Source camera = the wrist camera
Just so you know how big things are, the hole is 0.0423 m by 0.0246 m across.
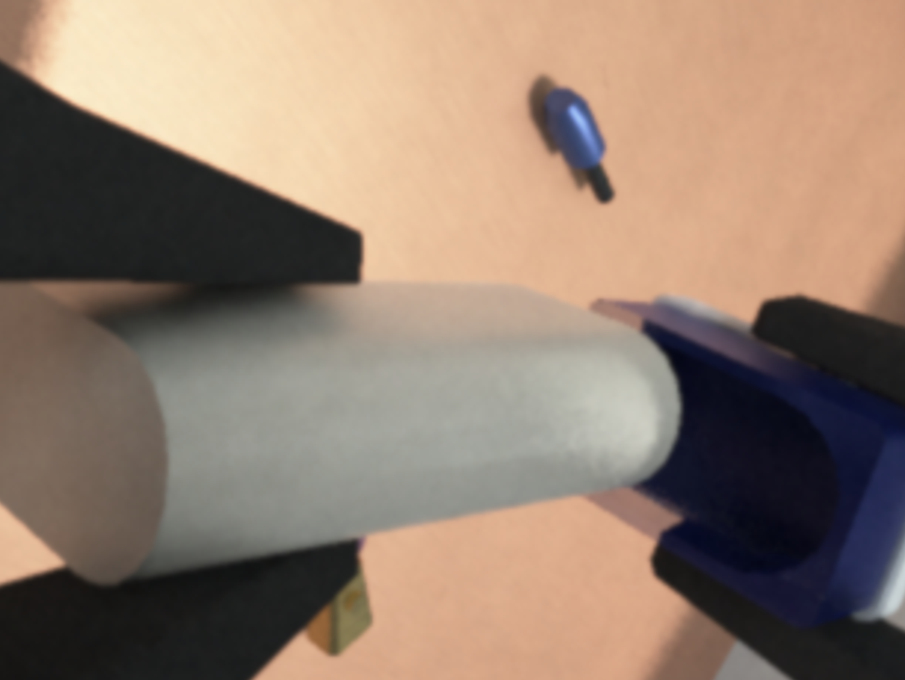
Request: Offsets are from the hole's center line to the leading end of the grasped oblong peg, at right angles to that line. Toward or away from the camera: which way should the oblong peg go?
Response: Toward the camera
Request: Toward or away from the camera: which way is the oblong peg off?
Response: Away from the camera
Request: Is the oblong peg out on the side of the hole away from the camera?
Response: Yes
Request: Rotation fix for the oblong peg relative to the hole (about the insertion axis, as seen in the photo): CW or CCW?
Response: CW
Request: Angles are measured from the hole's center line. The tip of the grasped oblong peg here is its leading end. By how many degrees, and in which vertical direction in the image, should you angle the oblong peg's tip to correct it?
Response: 2° down
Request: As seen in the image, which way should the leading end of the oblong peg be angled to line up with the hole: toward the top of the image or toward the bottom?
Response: bottom
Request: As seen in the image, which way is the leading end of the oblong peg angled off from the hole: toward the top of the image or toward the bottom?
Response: top
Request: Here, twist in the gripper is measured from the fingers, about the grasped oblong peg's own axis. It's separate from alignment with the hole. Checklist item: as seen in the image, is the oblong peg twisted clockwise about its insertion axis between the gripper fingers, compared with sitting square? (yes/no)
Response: Yes
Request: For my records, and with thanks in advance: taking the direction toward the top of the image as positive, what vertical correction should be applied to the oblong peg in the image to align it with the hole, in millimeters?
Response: -11 mm
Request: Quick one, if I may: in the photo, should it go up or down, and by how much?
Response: Down, 11 mm
